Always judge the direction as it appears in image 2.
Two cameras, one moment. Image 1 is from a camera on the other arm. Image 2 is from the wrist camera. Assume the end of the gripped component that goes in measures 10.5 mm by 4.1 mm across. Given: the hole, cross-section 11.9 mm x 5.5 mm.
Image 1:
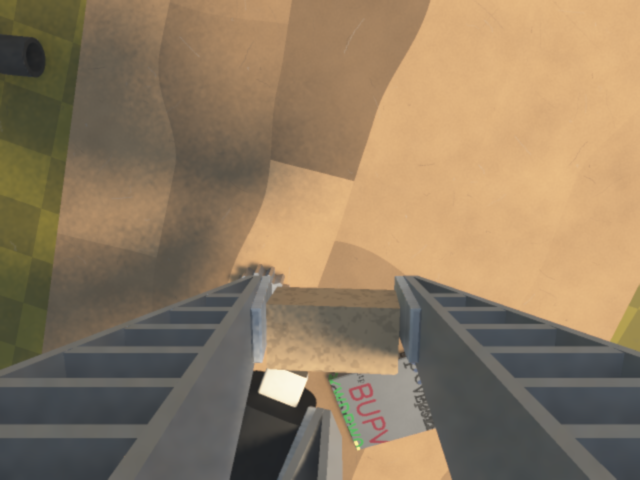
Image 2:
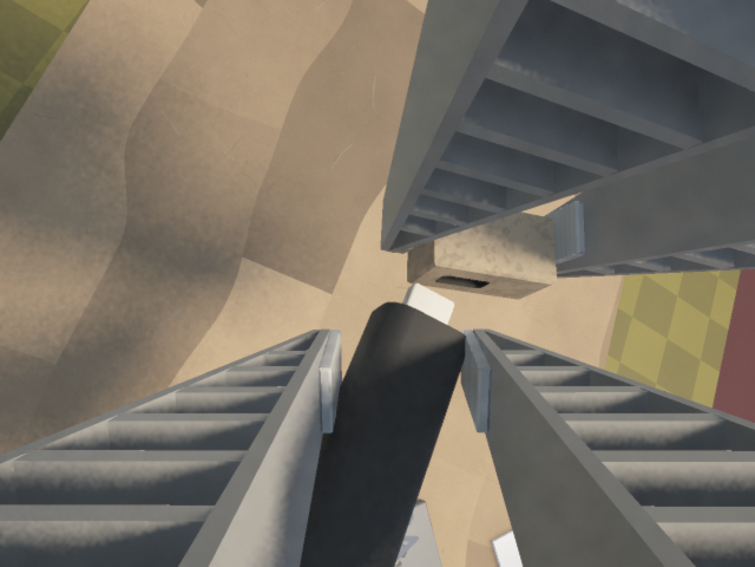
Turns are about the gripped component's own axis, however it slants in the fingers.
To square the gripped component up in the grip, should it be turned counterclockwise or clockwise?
counterclockwise
